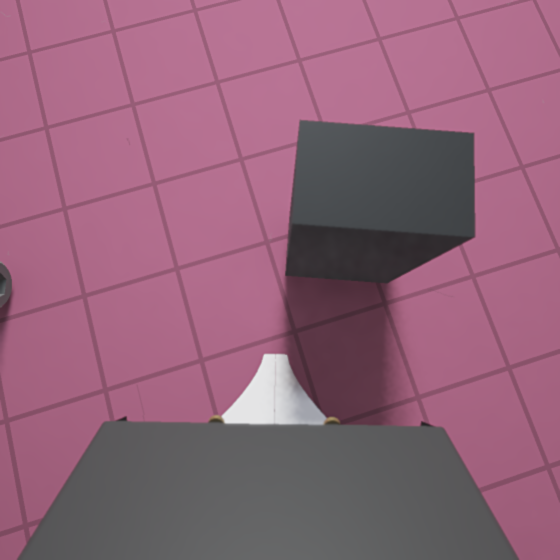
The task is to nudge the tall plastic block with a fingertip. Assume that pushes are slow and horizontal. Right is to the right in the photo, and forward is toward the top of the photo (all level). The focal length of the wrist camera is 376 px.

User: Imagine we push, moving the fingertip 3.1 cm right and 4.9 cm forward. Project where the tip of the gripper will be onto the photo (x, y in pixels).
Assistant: (339, 255)

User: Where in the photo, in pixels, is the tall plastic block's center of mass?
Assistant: (354, 222)

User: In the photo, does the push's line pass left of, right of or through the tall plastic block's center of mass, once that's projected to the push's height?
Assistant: Through it

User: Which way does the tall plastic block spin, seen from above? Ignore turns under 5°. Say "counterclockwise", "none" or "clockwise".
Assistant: none
